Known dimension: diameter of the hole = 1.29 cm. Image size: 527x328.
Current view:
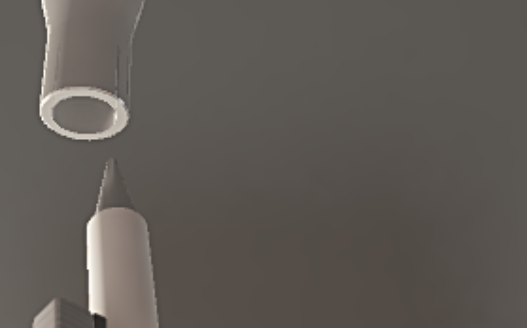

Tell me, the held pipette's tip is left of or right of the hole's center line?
right

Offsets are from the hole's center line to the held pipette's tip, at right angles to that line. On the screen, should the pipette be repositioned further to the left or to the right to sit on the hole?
It should be repositioned further to the left.

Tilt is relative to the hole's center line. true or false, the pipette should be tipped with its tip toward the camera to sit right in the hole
true

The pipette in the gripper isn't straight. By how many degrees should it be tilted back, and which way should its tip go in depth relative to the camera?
18°, tip toward the camera

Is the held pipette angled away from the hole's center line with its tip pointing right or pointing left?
left

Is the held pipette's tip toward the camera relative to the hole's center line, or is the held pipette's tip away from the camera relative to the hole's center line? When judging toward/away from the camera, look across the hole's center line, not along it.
toward

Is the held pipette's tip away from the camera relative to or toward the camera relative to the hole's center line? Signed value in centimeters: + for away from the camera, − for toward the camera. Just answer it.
-0.48

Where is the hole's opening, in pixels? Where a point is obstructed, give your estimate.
[84, 115]

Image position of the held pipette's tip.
[111, 160]

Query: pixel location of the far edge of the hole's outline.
[83, 134]

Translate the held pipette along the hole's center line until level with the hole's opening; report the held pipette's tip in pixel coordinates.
[114, 103]
